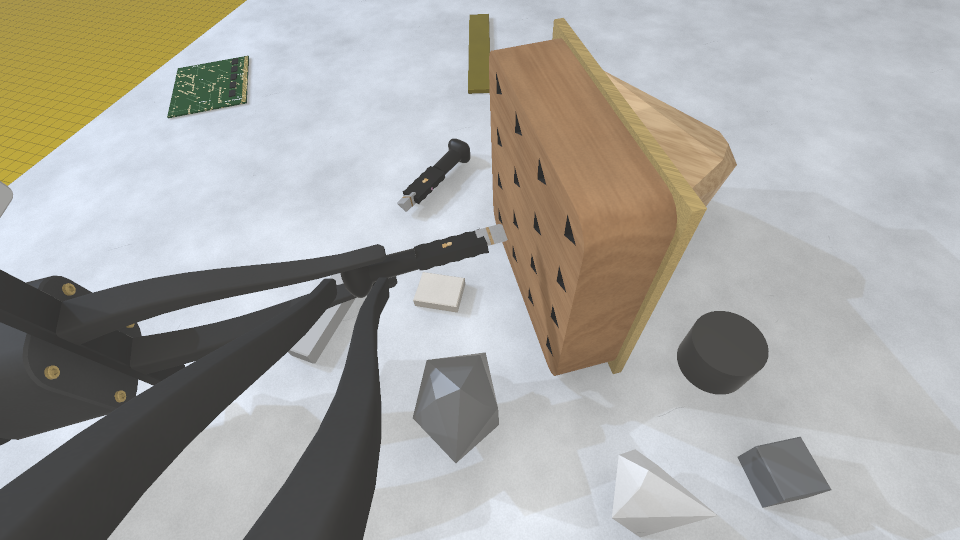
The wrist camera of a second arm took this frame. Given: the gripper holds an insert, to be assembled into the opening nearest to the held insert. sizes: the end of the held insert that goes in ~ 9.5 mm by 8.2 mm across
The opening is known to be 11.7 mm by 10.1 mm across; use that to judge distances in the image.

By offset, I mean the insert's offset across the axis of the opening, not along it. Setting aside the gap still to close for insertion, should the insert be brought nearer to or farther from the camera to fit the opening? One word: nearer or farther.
nearer

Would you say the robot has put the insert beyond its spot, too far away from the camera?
Yes

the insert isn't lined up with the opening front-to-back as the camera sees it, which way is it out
back, away from the camera

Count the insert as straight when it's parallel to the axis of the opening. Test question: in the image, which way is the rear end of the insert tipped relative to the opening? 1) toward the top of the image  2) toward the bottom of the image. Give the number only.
2

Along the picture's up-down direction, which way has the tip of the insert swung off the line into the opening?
Upward

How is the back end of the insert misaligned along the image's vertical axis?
Tilted down

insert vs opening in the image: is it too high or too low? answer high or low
low
